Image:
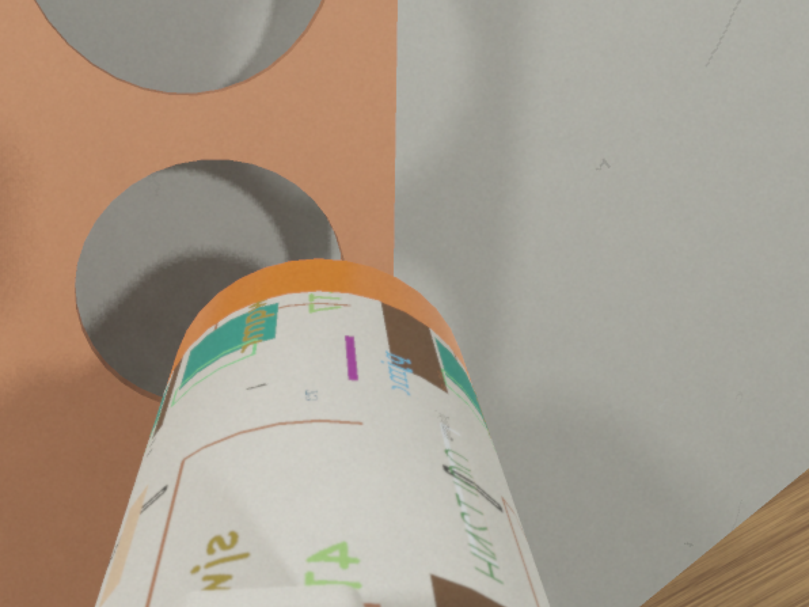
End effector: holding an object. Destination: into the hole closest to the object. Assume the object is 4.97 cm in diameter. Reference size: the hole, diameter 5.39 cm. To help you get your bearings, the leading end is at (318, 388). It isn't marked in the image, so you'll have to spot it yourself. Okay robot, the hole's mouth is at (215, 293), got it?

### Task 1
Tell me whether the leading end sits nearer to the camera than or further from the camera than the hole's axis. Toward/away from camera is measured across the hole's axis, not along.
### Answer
Further
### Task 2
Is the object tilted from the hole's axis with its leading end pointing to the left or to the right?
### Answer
Right
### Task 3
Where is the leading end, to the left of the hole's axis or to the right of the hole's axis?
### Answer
Right
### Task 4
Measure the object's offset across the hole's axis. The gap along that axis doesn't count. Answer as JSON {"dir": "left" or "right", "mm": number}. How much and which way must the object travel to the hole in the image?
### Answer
{"dir": "left", "mm": 11.9}
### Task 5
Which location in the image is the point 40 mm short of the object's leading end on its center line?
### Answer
(320, 551)
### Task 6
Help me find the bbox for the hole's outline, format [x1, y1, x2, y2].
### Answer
[74, 159, 344, 409]
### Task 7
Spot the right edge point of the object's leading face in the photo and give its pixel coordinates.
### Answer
(448, 355)
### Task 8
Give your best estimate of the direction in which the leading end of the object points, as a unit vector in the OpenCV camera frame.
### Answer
[0.01, -0.45, 0.89]
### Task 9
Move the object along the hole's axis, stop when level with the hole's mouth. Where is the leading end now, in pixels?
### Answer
(286, 316)
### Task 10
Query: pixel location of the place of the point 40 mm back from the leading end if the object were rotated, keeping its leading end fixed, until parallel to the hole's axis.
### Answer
(388, 542)
